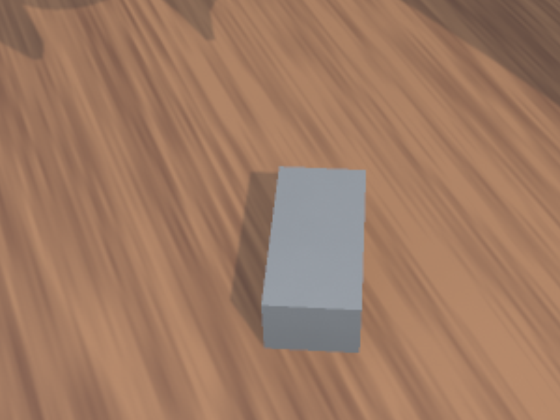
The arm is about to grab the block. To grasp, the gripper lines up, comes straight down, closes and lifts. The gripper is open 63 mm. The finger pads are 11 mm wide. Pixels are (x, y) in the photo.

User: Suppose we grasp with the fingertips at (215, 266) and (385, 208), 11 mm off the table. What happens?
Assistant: It's held firmly, and lifts cleanly.
